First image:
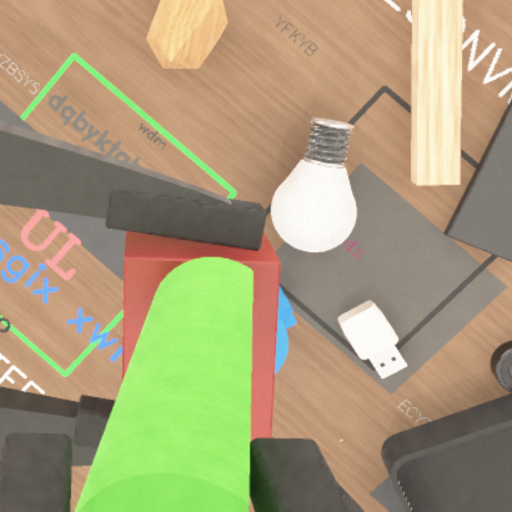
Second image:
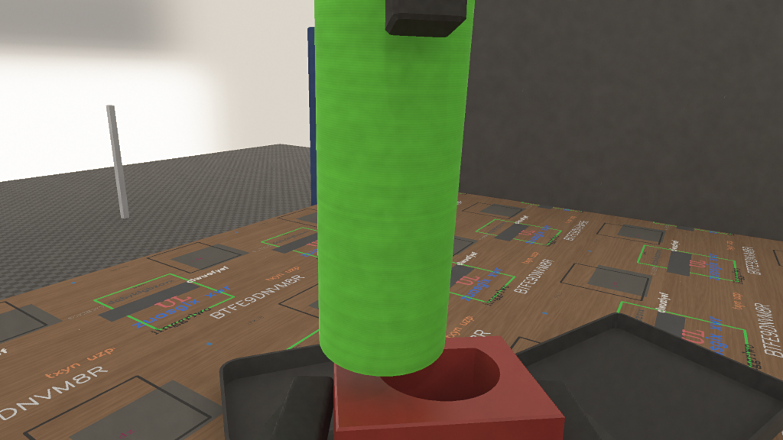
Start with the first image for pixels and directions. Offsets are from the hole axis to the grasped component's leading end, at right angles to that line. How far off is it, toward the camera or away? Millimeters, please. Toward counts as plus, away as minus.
+11.4 mm
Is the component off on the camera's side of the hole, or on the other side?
the camera's side
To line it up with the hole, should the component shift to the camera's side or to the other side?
the other side
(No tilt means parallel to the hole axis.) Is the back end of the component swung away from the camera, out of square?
No
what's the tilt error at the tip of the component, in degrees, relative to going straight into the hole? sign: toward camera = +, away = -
-2°
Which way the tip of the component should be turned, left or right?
It should be turned to the left.
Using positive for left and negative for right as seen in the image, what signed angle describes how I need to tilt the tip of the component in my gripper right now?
8°
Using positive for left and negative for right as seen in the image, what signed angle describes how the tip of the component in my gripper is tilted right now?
-8°
